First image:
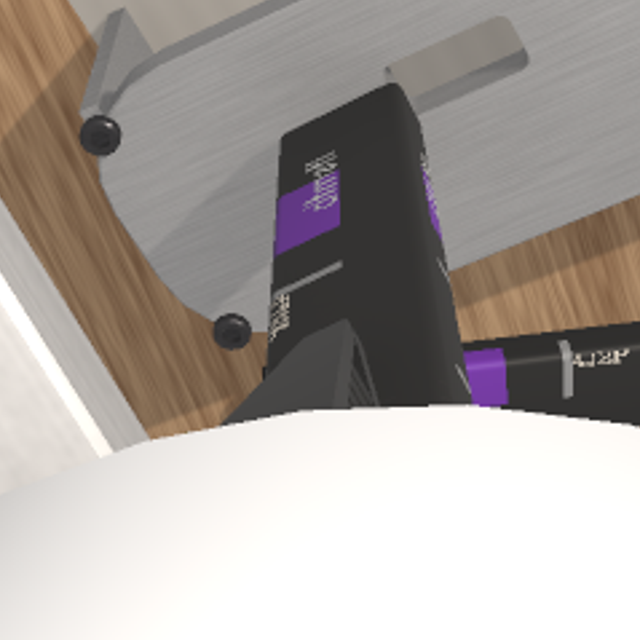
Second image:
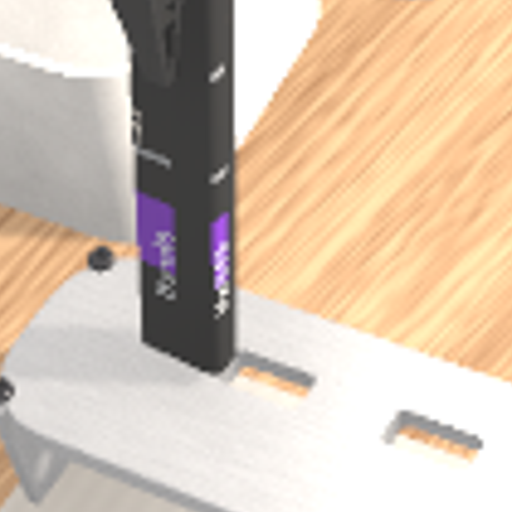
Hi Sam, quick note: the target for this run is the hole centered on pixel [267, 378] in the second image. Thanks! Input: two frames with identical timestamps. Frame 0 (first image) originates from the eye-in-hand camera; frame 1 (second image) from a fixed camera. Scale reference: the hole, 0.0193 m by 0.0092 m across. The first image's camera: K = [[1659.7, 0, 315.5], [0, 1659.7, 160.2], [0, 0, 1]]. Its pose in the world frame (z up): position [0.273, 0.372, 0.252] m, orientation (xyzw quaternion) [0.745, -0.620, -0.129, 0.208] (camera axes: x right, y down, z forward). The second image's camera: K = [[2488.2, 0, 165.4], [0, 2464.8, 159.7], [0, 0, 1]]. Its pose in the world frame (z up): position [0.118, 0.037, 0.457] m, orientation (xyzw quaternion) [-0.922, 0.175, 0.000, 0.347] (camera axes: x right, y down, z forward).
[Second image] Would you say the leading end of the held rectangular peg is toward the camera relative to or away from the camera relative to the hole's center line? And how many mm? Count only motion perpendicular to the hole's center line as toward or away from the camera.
11 mm away
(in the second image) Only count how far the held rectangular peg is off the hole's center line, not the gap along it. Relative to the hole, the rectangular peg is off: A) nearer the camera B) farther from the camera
B
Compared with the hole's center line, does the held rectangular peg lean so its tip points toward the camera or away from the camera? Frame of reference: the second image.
toward
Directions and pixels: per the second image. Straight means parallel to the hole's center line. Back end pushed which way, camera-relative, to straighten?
Toward the camera.
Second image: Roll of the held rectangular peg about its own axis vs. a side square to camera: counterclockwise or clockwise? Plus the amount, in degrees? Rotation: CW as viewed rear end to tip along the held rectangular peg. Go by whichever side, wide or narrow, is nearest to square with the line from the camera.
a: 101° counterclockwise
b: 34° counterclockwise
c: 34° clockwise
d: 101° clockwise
c
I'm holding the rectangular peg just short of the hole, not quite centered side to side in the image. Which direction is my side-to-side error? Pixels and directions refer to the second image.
Leftward.
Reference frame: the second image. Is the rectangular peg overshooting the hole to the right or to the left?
left
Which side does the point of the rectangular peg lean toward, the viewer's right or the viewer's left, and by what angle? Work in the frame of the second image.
The viewer's left, 11°
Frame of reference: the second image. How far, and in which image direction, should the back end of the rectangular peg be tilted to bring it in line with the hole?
11° to the left
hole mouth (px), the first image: [456, 66]
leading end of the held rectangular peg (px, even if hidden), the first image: [350, 133]
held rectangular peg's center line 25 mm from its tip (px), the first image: [354, 197]
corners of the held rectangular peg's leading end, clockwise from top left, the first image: [279, 137], [395, 81], [420, 130], [306, 185]
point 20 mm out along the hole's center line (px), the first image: [463, 138]
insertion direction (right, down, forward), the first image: [0.03, -0.51, 0.86]
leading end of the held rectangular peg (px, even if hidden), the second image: [189, 348]
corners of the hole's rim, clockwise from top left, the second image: [238, 347], [319, 377], [296, 410], [215, 380]
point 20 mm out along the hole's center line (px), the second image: [249, 317]
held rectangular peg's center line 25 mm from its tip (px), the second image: [187, 262]
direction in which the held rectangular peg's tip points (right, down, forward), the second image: [0.03, 0.74, 0.68]
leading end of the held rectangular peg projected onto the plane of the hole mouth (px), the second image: [192, 357]
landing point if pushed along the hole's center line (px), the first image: [350, 123]
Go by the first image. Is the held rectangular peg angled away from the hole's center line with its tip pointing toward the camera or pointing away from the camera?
away
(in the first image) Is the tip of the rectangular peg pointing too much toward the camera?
No
